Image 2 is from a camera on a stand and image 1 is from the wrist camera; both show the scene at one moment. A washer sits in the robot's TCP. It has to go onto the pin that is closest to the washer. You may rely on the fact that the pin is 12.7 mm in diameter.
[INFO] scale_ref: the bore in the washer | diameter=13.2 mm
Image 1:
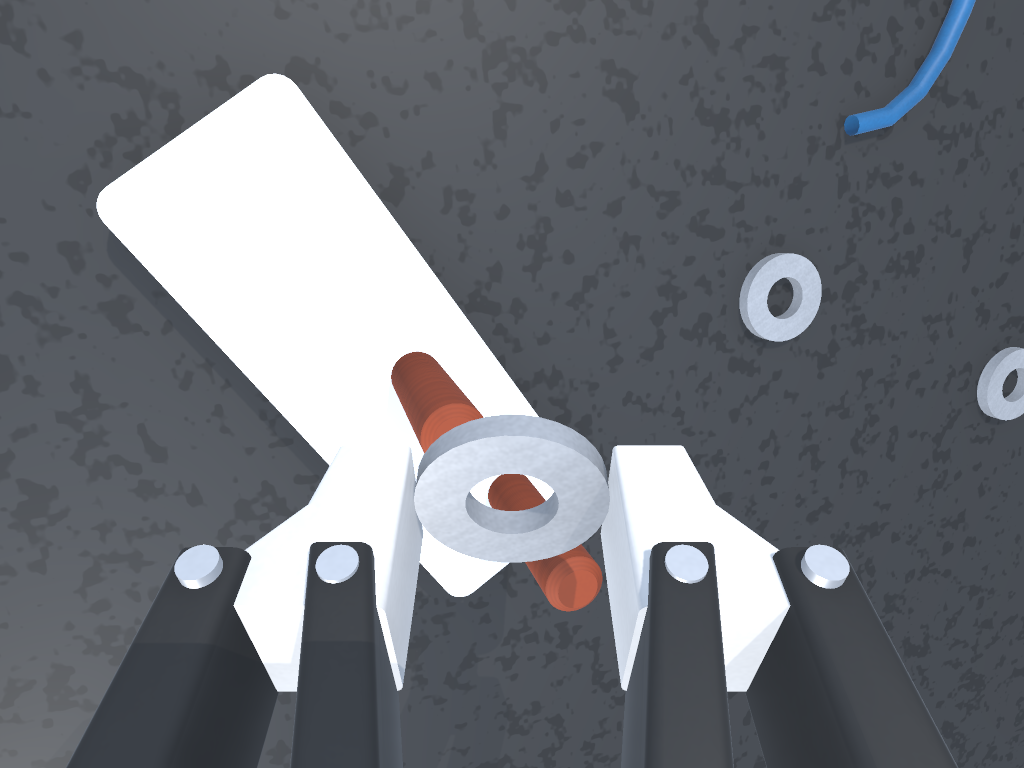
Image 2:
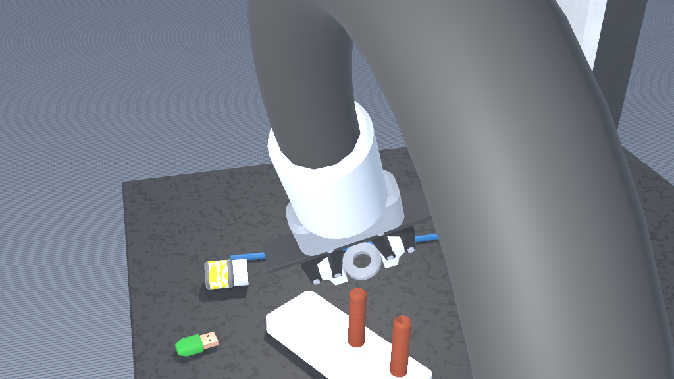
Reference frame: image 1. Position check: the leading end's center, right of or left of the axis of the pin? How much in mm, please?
Right, 2.9 mm
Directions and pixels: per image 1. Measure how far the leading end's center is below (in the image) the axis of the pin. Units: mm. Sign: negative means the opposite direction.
-1.7
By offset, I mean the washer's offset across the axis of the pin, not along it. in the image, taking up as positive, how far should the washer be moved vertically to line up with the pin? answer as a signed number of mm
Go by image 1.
-1.7 mm
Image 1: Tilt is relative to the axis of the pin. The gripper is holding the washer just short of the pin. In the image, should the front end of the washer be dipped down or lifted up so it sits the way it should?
down
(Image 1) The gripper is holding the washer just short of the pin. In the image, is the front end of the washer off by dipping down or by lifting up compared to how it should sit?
up
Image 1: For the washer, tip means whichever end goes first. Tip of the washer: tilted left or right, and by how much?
Right by 15.1°
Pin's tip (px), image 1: [457, 440]
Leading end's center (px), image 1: [512, 482]
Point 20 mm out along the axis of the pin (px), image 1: [484, 483]
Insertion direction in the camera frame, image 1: [-0.29, -0.25, 0.93]
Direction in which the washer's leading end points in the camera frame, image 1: [0.00, -0.64, 0.77]
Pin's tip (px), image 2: [358, 291]
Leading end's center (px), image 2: [362, 262]
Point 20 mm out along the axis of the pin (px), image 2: [358, 269]
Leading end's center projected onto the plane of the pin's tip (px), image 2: [361, 289]
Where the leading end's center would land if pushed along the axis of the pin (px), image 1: [473, 429]
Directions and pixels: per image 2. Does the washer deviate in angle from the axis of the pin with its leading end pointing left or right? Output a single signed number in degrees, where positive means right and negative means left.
9.2
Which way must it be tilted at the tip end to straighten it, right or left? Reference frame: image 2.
left
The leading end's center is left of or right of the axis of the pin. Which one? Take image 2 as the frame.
Right
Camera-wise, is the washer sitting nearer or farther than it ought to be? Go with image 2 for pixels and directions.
farther
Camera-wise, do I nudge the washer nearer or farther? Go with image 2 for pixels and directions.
nearer
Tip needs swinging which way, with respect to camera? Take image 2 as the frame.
Toward the camera.
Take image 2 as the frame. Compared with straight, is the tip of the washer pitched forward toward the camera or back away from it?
The tip is pitched back away from the camera.
